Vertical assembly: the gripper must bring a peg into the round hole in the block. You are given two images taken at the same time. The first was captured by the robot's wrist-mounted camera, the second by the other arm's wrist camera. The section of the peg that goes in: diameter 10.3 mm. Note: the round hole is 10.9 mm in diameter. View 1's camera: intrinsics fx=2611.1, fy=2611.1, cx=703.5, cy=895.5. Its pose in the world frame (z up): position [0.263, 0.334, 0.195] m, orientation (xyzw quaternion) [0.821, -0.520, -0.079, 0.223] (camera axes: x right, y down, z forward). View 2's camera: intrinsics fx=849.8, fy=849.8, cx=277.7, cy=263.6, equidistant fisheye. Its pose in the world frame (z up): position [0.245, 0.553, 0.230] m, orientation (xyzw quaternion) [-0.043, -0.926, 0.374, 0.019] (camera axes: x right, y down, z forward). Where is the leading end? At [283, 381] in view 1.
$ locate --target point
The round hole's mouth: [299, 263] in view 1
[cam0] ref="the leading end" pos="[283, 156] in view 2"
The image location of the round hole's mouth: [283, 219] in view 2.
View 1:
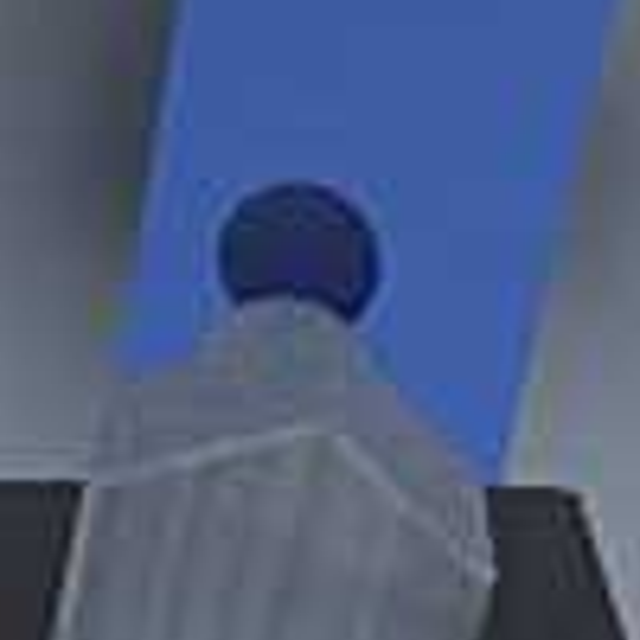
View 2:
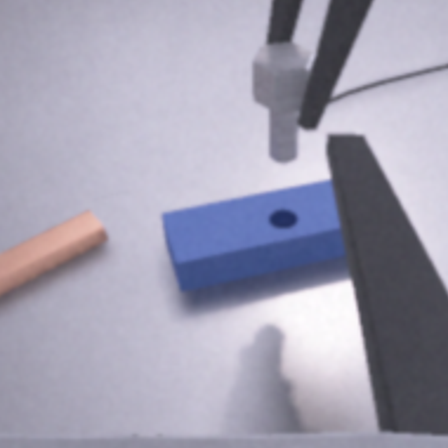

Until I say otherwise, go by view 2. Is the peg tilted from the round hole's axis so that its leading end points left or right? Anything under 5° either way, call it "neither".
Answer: neither

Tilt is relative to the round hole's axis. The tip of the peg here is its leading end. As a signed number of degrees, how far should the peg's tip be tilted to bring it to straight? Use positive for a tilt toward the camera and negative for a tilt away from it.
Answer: -2°

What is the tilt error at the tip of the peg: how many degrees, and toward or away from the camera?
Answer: 2° toward the camera

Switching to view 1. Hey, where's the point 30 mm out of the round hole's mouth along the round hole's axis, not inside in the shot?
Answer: [280, 383]

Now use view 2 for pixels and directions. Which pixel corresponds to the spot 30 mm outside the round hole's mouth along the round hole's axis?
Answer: [283, 155]

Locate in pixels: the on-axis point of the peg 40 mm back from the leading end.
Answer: [284, 57]

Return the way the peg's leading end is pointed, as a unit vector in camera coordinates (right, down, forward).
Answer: [0.00, 0.71, 0.70]

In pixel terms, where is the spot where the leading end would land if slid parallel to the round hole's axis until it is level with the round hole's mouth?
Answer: [283, 218]

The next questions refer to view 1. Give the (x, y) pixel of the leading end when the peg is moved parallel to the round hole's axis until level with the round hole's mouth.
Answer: [302, 262]
